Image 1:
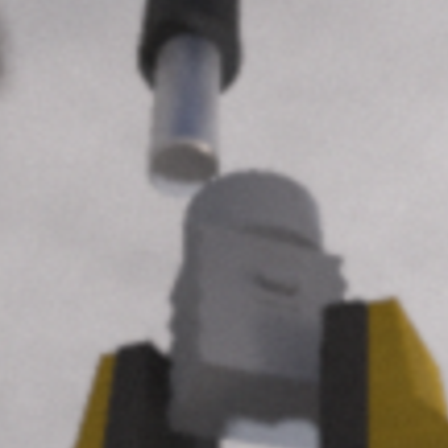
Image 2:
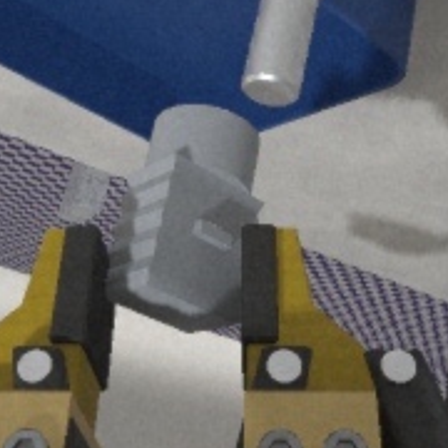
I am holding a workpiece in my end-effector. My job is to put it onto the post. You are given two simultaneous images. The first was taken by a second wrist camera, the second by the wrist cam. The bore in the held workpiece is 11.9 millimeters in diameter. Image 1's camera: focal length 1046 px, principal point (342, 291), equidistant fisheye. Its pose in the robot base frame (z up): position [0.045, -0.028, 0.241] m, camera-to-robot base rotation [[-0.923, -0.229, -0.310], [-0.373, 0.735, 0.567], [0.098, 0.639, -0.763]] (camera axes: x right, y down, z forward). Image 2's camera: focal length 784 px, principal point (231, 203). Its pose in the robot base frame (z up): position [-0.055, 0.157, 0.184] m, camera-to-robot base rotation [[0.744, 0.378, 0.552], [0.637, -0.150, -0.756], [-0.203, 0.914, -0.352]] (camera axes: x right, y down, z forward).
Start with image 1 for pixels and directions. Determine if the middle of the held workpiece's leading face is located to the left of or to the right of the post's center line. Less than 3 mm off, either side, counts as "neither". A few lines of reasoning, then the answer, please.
Leading end at (252, 221), post at (183, 171)
Gap along the axis ≈ 12.4 mm
Pushed straight on, it lands at (249, 172)
Its miss has a component of 66.6 px right
Scale that way ≈ 6.78 px/mm
Offset = 66.6 / 6.78 = 9.8 mm
So: Right
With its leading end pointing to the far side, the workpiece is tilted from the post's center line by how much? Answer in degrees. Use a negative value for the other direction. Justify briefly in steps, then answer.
If it were straight, the workpiece would be seen about 36° from end-on
It's seen about 41° from end-on
Its rear end leans 41 - 36 = 5° to the far side, so its leading end points to the near side
So: -5
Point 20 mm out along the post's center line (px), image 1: (179, 253)
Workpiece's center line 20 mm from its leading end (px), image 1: (257, 326)
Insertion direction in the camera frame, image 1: [-0.10, -0.64, 0.76]
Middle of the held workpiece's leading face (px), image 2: (207, 133)
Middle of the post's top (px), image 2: (269, 93)
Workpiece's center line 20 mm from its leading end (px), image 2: (185, 235)
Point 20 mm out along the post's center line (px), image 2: (248, 190)
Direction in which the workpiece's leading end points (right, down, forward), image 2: [0.17, -0.88, 0.44]
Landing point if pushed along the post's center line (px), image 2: (222, 73)
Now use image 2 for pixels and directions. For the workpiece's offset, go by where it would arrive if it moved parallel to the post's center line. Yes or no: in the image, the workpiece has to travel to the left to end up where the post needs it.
No
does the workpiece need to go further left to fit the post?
no
